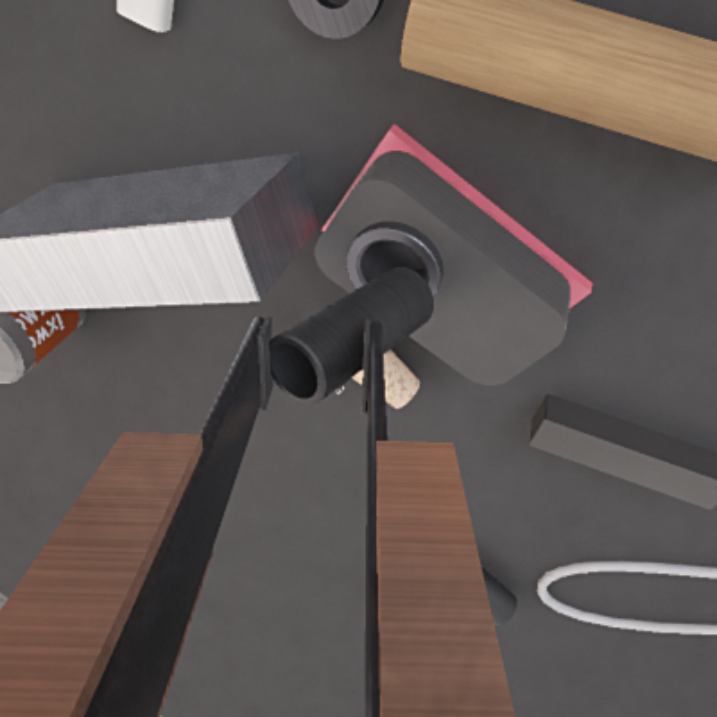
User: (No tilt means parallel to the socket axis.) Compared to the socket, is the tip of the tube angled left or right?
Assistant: Right.
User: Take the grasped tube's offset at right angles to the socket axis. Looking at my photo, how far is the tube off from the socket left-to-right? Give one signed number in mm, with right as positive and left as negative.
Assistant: +8.1 mm
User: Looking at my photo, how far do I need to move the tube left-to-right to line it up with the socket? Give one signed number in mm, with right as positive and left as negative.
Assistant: -8.1 mm
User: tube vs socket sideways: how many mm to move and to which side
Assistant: 8.1 mm, left
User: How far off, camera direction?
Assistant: 3.0 mm too close to the camera.
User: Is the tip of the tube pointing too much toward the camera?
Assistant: No
